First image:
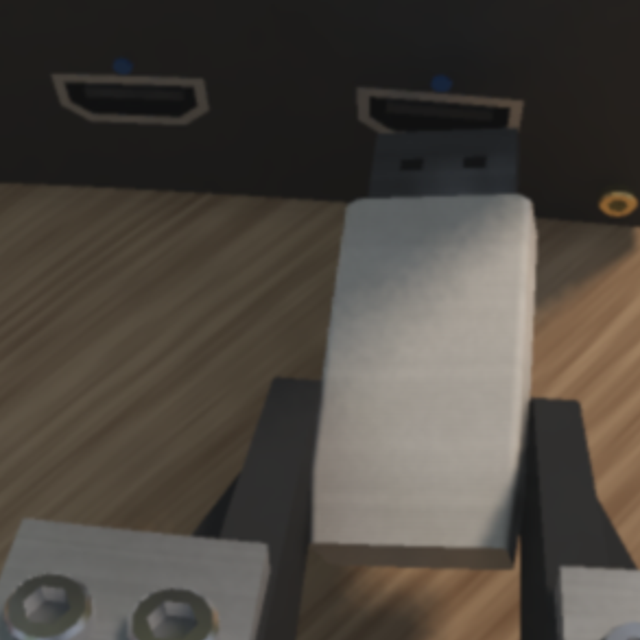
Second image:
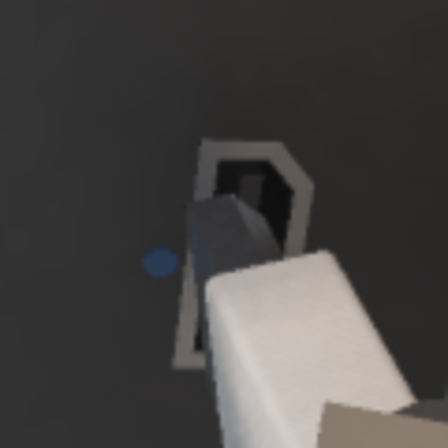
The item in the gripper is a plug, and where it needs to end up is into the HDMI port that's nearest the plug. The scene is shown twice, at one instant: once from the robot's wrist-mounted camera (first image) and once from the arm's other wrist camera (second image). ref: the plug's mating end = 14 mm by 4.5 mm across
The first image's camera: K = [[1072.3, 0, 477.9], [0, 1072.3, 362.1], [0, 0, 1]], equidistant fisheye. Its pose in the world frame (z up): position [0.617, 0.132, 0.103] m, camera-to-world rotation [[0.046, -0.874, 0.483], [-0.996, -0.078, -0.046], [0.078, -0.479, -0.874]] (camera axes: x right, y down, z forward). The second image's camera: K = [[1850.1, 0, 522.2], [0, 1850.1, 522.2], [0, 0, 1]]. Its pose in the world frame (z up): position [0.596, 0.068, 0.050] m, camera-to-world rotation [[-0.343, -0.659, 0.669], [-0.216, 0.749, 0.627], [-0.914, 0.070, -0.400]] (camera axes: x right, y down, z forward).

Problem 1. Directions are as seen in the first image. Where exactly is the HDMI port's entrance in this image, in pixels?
[438, 117]
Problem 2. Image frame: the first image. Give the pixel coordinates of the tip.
[450, 142]
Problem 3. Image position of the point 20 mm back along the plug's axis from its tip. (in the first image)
[433, 318]
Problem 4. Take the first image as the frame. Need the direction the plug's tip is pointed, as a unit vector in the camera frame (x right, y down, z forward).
[0.06, -0.90, 0.43]
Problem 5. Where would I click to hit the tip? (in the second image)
[231, 288]
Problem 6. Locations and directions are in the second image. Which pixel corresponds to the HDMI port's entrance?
[244, 258]
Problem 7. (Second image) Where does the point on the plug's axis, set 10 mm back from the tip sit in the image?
[282, 390]
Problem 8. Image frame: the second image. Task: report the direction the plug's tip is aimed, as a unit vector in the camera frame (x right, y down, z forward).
[-0.39, -0.66, 0.64]
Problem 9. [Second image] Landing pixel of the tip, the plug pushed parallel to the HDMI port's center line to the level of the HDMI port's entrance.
[211, 240]
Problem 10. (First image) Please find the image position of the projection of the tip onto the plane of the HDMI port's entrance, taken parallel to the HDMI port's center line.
[453, 104]
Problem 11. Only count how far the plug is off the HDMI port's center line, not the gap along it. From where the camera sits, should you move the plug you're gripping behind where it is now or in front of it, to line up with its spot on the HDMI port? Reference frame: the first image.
Behind
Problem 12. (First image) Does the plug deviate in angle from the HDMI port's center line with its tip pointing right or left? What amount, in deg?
1° right
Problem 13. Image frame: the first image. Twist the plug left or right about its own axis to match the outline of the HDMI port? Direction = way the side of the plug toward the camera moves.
right
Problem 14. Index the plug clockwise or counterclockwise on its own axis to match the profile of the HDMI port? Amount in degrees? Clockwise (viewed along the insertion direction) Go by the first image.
12° clockwise
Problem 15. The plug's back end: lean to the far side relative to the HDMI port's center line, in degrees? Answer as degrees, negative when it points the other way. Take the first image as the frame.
+3
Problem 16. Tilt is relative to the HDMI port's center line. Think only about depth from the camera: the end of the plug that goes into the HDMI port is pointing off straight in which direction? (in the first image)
Toward the camera
